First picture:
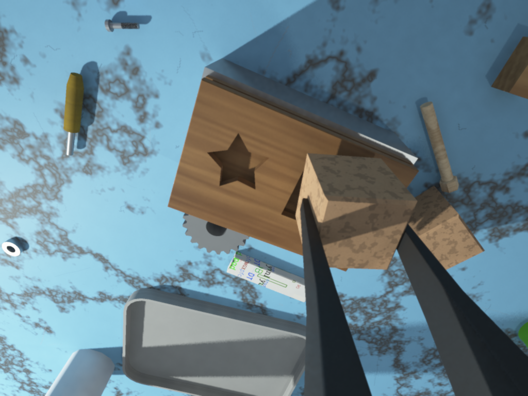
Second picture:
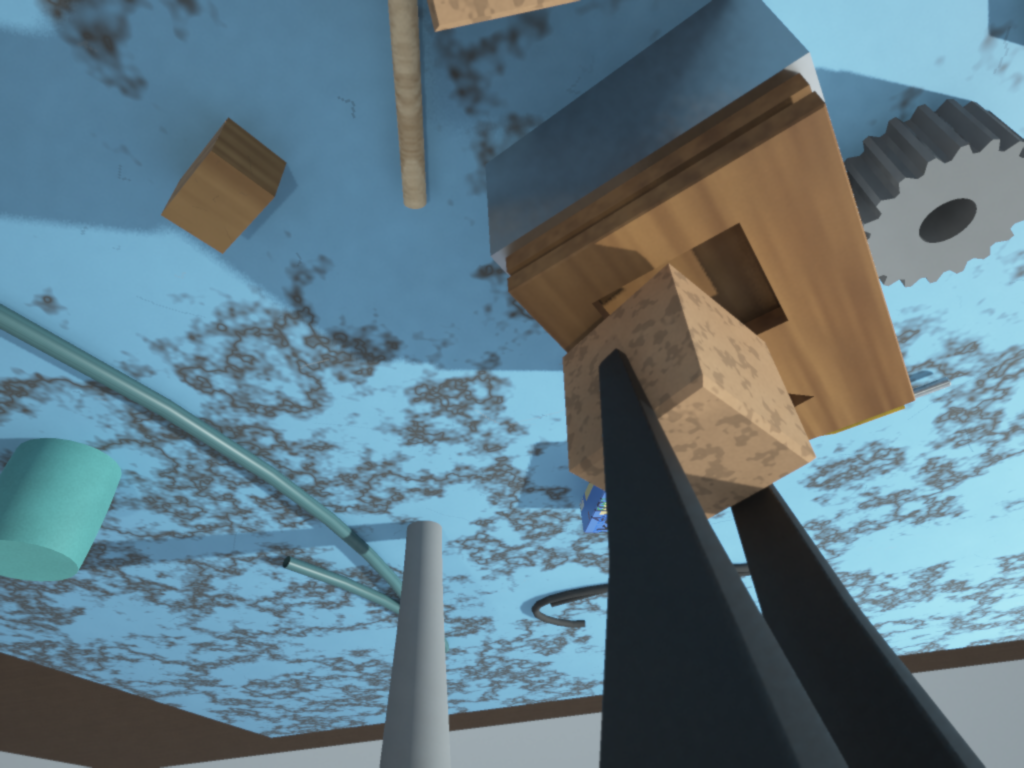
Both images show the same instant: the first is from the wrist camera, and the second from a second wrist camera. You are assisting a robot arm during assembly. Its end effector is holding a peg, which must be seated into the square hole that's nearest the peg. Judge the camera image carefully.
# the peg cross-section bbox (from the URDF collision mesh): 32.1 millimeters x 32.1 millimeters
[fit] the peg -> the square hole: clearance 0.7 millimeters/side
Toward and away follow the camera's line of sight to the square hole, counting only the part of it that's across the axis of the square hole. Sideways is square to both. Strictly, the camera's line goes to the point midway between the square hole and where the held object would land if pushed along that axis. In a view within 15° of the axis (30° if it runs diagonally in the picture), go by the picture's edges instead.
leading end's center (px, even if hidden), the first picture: (335, 187)
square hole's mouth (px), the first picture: (326, 199)
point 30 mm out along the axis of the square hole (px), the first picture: (334, 236)
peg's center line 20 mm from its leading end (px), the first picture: (347, 212)
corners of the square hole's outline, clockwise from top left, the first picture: (310, 156), (376, 183), (341, 237), (281, 214)
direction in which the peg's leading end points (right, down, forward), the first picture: [-0.05, -0.55, 0.83]
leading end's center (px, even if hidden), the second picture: (661, 346)
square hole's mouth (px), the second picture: (692, 312)
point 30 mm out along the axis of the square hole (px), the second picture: (730, 416)
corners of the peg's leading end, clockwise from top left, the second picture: (569, 353), (666, 267), (755, 339), (656, 411)
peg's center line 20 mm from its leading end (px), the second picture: (676, 408)
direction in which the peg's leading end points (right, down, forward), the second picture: [0.02, -0.69, 0.72]
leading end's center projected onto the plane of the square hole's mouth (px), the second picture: (657, 333)
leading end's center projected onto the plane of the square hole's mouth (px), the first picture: (334, 183)
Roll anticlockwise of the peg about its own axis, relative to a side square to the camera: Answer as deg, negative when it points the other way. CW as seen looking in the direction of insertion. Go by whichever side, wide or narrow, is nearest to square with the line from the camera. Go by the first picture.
-34.2
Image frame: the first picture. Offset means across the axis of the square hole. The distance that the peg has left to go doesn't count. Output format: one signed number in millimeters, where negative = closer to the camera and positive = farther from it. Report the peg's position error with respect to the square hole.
-7.9
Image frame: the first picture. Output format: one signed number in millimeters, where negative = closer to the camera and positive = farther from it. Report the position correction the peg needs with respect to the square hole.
7.9
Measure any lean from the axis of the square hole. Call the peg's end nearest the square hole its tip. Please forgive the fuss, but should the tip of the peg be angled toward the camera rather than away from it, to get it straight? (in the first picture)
No
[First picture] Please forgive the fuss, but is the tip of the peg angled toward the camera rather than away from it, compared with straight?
Yes
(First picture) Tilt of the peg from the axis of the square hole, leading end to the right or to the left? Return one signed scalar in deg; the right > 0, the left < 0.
-6.1
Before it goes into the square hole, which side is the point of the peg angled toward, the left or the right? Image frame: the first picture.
It's angled toward the left.
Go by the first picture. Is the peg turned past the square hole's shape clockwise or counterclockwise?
counterclockwise
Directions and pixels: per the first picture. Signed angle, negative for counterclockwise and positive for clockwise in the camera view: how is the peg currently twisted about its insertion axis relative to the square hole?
-15.8°
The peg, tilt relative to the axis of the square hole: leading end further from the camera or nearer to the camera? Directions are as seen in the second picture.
further
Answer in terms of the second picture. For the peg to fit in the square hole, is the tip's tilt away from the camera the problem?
Yes
